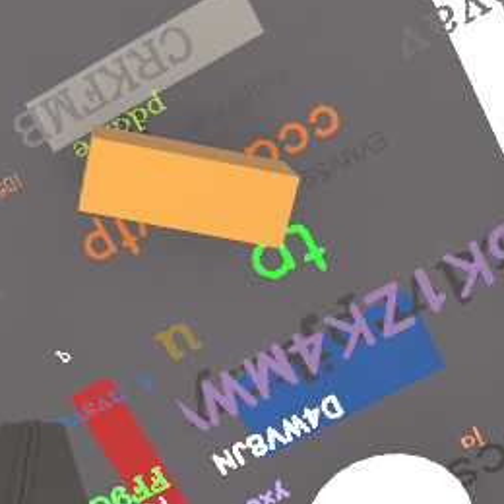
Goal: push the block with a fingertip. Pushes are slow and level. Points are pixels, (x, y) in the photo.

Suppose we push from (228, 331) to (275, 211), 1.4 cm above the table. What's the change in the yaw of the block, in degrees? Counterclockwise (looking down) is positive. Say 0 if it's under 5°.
16

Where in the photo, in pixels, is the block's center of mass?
(184, 184)

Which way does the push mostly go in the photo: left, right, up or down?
up
